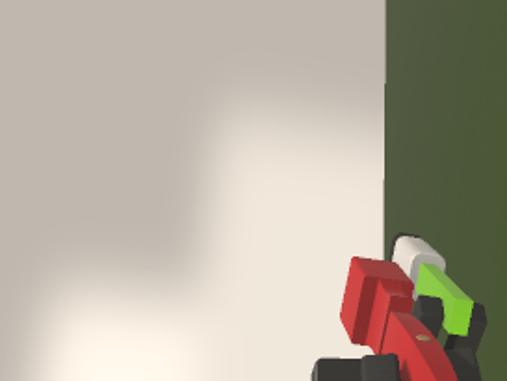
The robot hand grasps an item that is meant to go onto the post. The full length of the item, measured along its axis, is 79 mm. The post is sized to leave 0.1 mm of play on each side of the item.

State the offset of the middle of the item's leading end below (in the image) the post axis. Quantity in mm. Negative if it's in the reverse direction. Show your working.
Leading end at (368, 290), post at (460, 317)
Gap along the axis ≈ 8.6 mm
Pushed straight on, it lands at (365, 284)
Its miss has a component of 36.2 px toward the top of the picture
Scale that way ≈ 3.26 px/mm
Offset = 36.2 / 3.26 = 11.1 mm
Answer: -11.1

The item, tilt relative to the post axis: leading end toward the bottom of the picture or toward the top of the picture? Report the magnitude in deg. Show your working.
Leading end at (368, 290)
50 mm back along its center line: (408, 354)
If it were straight, that would be at (393, 338)
The difference has a component of 17.7 px toward the bottom of the picture
At about 4.24 px/mm, that's 17.7 / 4.24 = 4.2 mm
Its rear end leans asin(4.2 / 50) = 5° that way, so its leading end points toward the top of the picture
Answer: 5° up

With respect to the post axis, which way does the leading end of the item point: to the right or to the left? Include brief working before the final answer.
Leading end at (368, 290)
50 mm back along its center line: (408, 354)
If it were straight, that would be at (393, 338)
The difference has a component of 15.8 px to the right
At about 4.33 px/mm, that's 15.8 / 4.33 = 3.6 mm
Its rear end leans asin(3.6 / 50) = 4° that way, so its leading end points to the left
Answer: left

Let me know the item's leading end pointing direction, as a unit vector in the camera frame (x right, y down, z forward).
[-0.23, -0.24, 0.94]

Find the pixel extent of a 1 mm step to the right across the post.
3.2

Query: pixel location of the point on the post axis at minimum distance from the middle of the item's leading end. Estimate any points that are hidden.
(467, 324)
